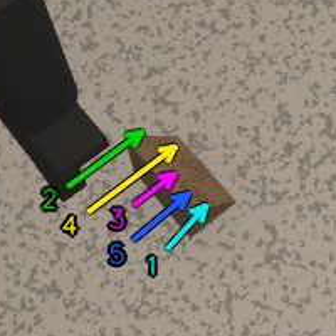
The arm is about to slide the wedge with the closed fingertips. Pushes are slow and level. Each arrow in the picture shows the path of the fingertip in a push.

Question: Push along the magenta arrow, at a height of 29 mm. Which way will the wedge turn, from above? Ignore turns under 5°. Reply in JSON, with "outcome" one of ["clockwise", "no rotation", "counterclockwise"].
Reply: {"outcome": "no rotation"}
